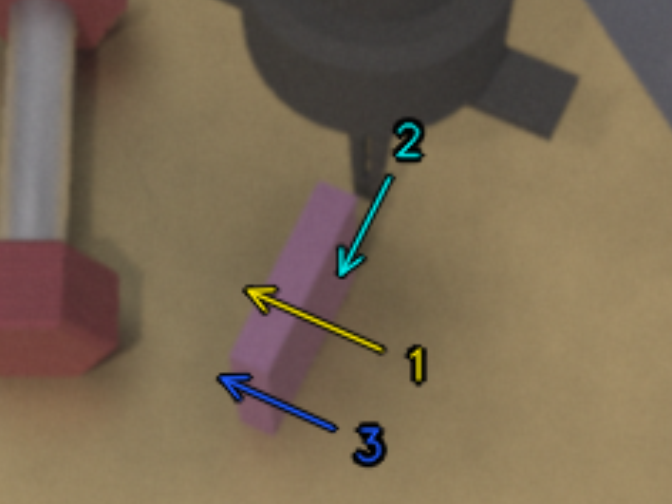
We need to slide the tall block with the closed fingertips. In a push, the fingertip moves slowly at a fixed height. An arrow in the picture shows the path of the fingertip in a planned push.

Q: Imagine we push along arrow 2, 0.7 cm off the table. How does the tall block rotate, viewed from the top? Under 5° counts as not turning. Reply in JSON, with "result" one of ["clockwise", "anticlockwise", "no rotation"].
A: {"result": "no rotation"}
